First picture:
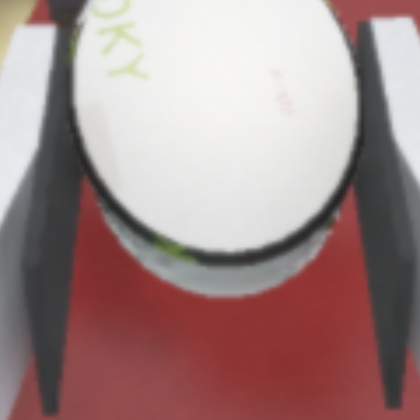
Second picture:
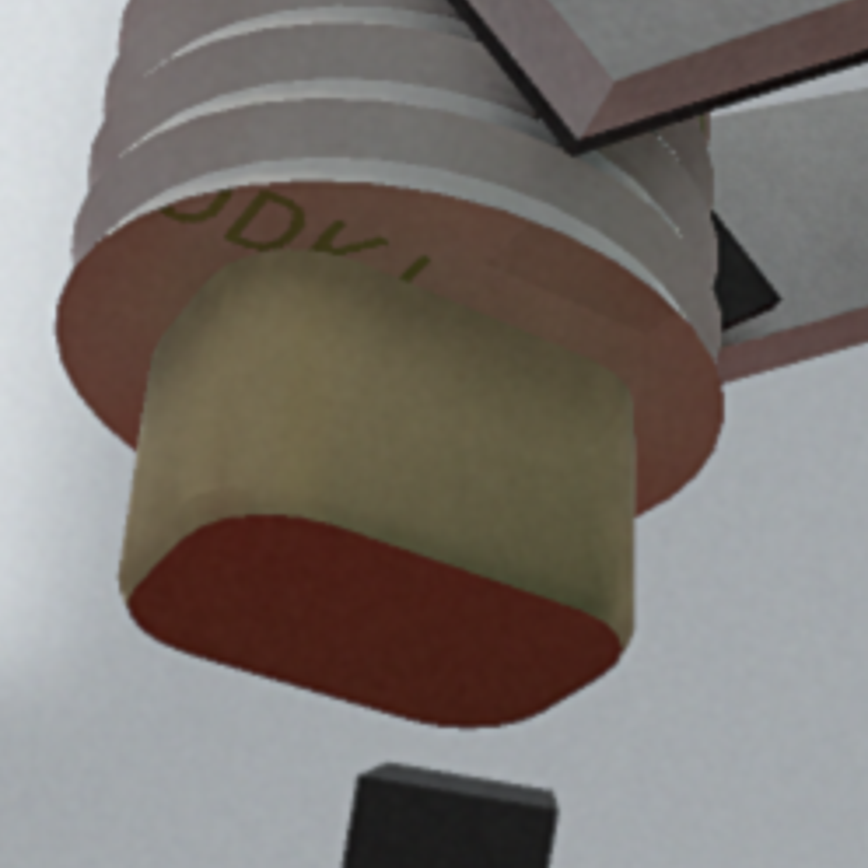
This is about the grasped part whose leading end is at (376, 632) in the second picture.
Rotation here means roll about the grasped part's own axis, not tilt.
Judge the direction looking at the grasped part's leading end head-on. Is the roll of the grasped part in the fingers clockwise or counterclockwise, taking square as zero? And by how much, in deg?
13° clockwise

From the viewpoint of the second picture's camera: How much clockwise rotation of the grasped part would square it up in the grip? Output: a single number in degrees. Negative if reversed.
-13

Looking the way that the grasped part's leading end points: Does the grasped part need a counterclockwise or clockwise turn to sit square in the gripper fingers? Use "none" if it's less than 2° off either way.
Clockwise

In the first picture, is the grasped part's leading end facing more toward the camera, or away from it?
Away
